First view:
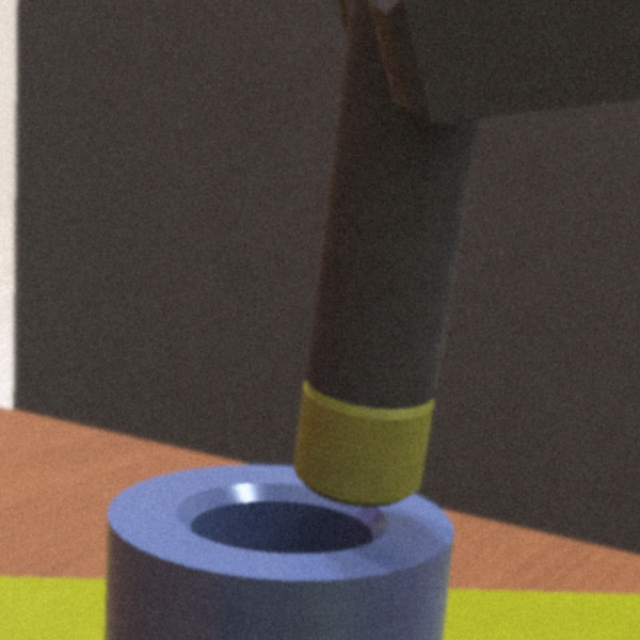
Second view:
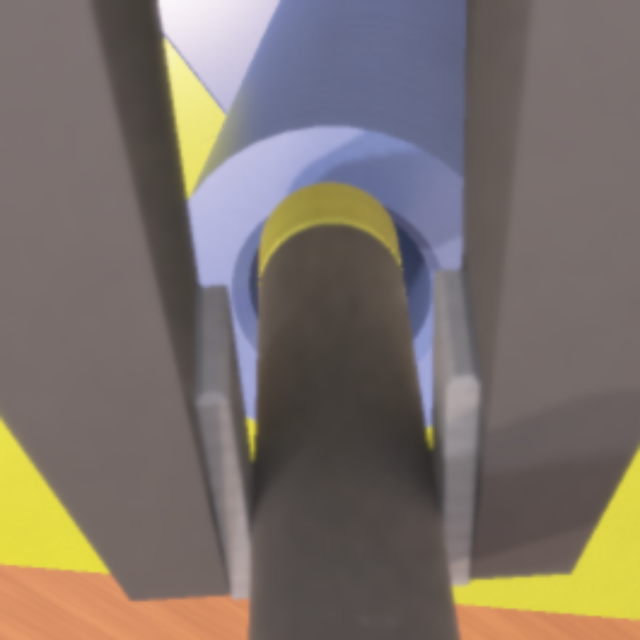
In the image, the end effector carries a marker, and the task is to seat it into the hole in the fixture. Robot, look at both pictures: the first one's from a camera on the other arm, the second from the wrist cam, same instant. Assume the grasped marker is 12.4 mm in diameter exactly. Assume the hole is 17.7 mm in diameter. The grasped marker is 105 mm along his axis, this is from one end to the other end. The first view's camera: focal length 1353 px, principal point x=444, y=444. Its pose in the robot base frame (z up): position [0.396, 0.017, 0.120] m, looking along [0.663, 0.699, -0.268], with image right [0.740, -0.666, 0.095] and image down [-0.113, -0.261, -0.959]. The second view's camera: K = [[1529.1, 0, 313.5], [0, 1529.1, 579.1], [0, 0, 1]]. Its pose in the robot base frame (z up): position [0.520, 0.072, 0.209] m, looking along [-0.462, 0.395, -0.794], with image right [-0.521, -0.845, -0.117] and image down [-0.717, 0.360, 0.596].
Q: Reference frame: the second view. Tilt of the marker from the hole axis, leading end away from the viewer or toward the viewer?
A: Away
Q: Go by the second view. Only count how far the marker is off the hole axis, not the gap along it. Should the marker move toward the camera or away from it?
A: away
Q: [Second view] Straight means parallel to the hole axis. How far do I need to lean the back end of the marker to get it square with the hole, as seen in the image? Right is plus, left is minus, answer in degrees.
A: -7°
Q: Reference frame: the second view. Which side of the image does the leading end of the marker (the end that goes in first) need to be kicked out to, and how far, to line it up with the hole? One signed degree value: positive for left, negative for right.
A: -7°
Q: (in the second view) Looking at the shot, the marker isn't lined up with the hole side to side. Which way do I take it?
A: Right
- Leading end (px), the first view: x=356, y=483
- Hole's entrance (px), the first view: x=283, y=516
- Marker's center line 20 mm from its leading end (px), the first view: x=384, y=288
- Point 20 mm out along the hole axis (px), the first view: x=297, y=313
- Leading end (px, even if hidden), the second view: x=328, y=244
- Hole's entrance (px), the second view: x=338, y=297
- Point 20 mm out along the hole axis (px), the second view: x=313, y=402
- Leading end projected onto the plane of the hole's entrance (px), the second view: x=332, y=229
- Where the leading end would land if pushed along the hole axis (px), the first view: x=353, y=516
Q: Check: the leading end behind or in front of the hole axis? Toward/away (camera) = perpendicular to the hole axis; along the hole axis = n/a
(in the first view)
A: Behind
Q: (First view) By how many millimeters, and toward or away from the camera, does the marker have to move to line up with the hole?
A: 1.4 mm toward the camera.
